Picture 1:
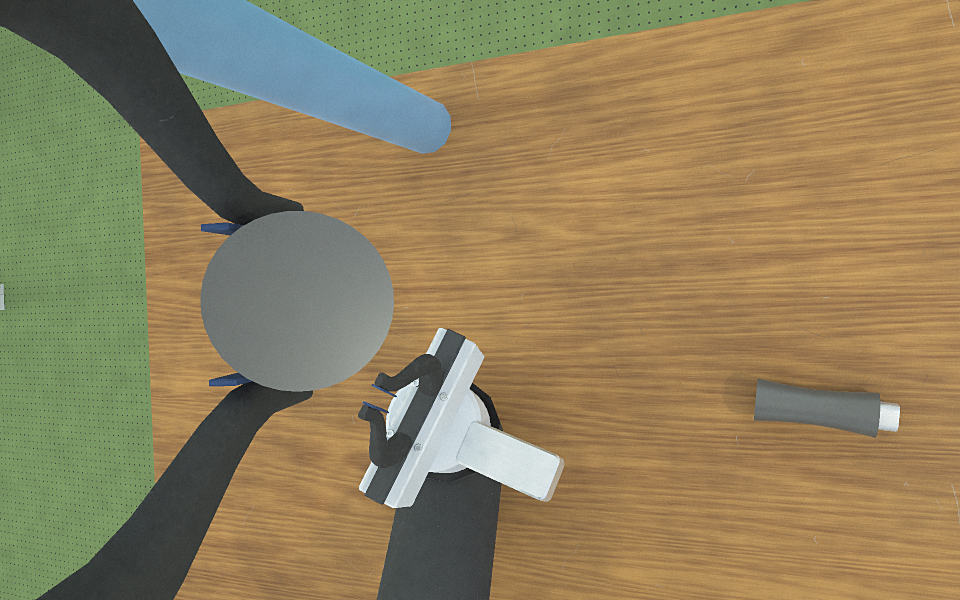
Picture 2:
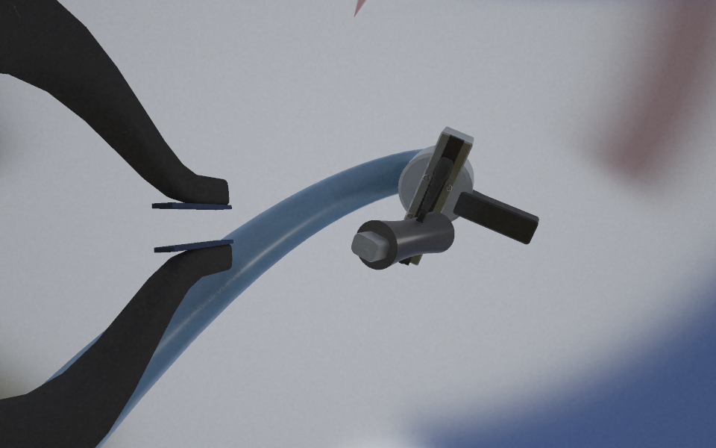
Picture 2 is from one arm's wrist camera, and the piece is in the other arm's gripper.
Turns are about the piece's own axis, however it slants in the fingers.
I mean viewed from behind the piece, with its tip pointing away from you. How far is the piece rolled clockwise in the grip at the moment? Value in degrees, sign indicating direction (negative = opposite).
6
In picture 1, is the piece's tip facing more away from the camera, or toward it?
Away
